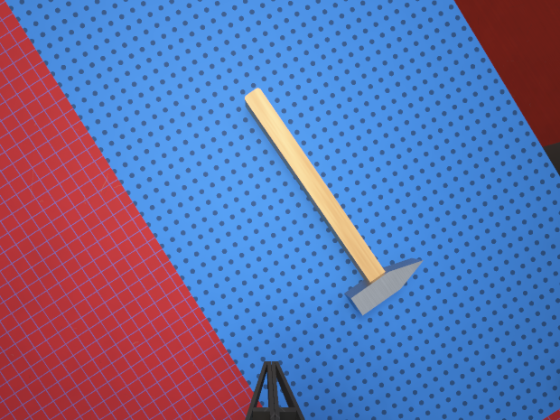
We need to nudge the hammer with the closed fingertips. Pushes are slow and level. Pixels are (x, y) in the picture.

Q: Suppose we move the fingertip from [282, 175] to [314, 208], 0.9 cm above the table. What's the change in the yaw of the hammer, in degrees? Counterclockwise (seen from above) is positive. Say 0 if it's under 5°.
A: 0
